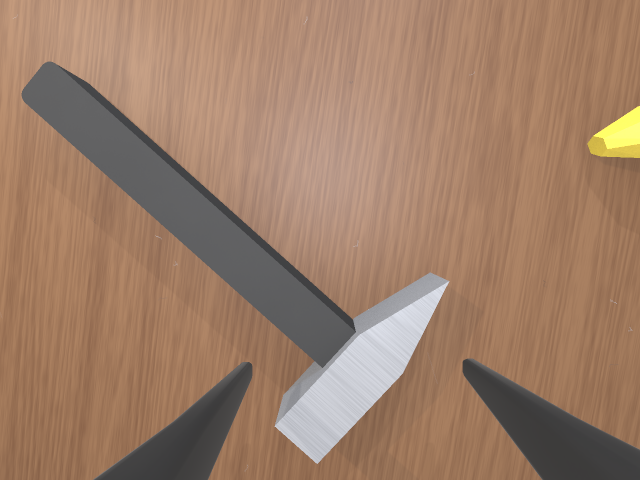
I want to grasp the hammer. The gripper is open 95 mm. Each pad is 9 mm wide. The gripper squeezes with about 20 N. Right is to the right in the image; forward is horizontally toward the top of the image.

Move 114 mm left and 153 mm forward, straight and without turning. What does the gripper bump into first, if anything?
Nothing
